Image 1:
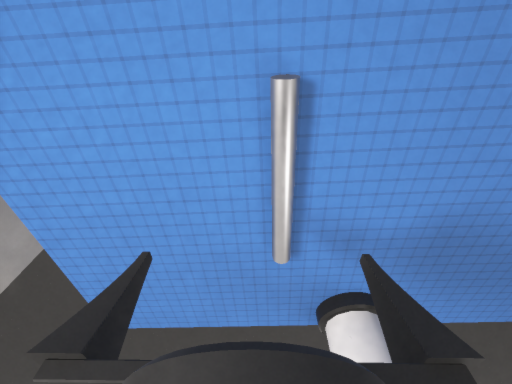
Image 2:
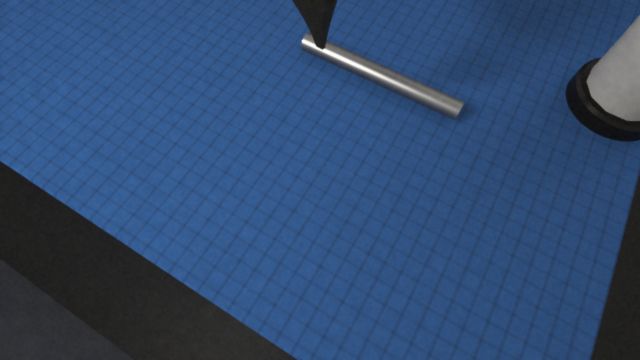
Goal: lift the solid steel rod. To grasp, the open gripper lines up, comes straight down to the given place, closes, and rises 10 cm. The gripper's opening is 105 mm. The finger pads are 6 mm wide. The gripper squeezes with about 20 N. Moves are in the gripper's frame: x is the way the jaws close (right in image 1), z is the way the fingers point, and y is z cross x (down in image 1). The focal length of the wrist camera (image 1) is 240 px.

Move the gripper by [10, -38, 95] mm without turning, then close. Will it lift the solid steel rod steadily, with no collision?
No.

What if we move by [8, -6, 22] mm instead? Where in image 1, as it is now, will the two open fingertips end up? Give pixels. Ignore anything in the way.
[177, 218] and [365, 220]

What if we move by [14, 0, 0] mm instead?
[178, 255] and [387, 257]
